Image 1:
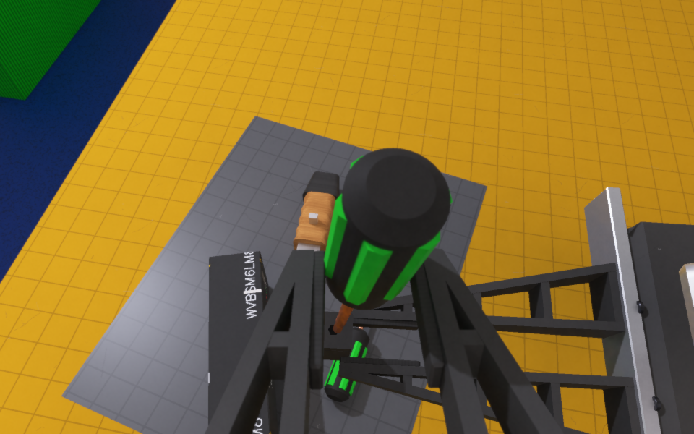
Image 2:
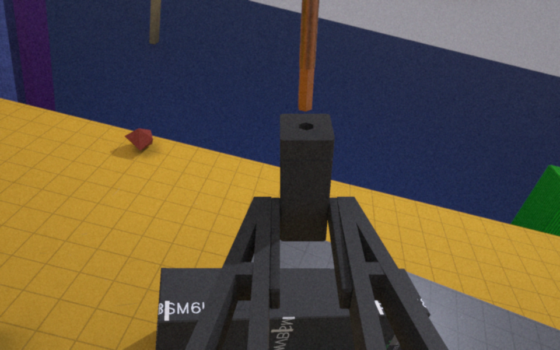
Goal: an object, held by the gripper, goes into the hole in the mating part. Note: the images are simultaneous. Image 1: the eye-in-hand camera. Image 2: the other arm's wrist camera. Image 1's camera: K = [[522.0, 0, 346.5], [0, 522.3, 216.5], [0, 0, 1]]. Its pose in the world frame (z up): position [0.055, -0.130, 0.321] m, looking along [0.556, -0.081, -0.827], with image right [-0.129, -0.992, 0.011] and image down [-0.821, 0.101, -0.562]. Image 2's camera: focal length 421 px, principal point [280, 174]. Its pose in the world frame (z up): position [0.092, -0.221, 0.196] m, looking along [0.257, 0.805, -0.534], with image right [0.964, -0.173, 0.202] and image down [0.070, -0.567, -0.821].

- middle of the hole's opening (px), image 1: [333, 329]
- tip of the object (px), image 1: [337, 328]
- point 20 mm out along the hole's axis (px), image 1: [334, 317]
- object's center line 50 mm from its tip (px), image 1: [355, 289]
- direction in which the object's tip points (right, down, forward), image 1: [-0.10, 0.39, 0.92]
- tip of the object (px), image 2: [304, 108]
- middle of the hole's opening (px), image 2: [306, 126]
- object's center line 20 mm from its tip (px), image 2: [309, 17]
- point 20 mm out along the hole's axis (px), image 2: [309, 40]
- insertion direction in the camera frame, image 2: [0.00, 0.82, 0.58]
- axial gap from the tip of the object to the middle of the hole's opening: 5.1 mm
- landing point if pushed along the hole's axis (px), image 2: [303, 128]
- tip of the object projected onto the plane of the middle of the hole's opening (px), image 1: [337, 331]

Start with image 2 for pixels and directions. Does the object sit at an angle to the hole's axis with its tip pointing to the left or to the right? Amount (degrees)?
left, 1°

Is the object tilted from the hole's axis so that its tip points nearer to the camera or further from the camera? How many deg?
further, 4°

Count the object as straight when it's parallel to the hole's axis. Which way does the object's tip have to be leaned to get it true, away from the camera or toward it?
Toward

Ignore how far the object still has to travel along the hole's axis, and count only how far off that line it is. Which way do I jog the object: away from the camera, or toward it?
away

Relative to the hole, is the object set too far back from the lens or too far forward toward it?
Too far forward toward the lens, 1.2 mm.
